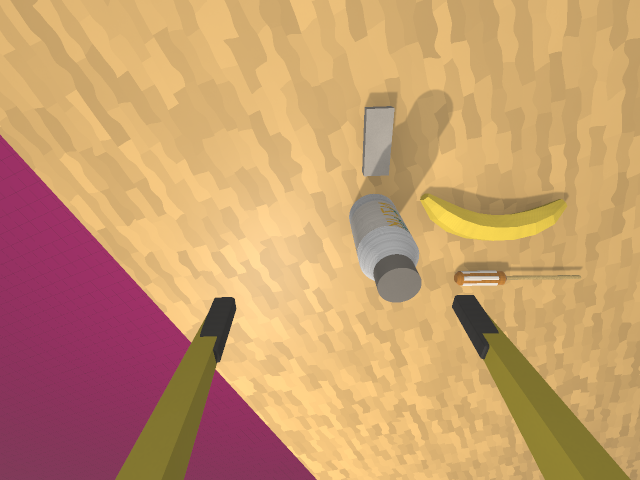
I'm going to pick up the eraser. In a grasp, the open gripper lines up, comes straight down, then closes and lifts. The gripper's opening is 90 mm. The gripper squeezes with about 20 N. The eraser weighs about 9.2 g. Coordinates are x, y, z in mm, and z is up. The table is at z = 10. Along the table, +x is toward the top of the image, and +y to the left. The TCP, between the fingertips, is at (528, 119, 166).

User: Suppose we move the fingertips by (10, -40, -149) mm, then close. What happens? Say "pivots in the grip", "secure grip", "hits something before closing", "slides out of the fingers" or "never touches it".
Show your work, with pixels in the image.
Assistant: Open fingertips: (322, 168) and (431, 168)
Their height above the table: 6 mm
Way in: clear.
The fingers overlap it by 5 mm from their tips.
Width at the pads: 20 mm
Once gripped, the pads press on it head-on.
Weight: about 9.2 g
Center of mass: (377, 142), 21 mm horizontally from the middle of where it's gripped
The pads can hold that.
Answer: secure grip

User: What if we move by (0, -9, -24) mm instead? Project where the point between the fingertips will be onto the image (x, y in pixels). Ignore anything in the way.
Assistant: (358, 267)

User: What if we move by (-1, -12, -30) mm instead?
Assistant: (363, 261)
